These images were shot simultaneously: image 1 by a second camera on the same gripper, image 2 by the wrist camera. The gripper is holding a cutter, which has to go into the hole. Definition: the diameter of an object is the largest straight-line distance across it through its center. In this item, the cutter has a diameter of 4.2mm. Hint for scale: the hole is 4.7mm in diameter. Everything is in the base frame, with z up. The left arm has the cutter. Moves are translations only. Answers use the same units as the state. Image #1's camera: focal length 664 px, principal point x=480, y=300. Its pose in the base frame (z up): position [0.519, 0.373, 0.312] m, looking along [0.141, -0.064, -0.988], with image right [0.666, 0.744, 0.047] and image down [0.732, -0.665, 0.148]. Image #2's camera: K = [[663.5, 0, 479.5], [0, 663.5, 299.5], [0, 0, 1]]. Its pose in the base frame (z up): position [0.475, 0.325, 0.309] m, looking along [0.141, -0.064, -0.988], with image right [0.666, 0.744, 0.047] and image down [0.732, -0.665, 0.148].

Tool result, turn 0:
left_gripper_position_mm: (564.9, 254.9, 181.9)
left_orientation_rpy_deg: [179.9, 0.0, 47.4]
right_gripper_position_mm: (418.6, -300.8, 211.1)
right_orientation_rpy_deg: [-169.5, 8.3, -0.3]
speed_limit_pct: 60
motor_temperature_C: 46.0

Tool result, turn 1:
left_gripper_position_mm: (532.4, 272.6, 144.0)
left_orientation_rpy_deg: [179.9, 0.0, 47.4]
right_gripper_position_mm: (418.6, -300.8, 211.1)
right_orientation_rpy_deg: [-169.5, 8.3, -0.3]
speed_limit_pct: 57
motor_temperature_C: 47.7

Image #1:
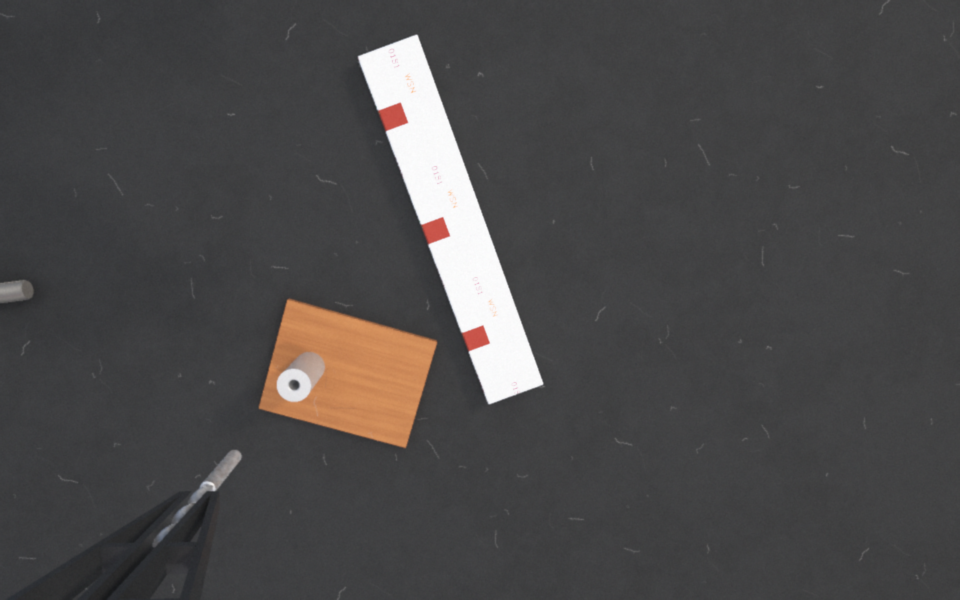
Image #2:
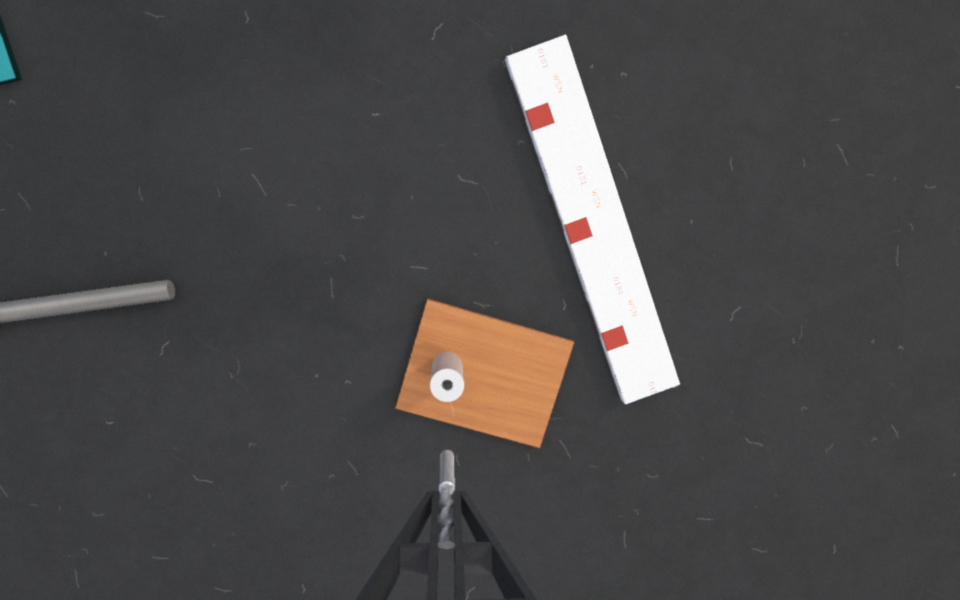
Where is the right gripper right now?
(418.6, -300.8, 211.1)

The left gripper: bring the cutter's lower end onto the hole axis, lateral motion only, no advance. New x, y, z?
(532.4, 272.4, 144.0)

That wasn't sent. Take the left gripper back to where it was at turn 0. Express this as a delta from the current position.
(32.5, -17.7, 37.9)

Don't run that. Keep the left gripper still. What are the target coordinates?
(532.4, 272.6, 144.0)

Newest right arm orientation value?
[-169.5, 8.3, -0.3]
